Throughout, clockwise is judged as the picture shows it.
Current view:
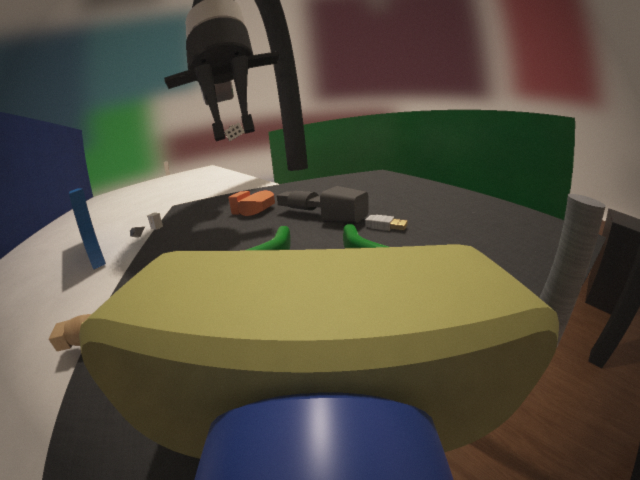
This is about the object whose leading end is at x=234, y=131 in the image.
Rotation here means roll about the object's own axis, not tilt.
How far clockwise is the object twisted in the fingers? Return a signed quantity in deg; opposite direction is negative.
-17
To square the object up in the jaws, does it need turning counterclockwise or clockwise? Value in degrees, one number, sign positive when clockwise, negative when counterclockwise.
17
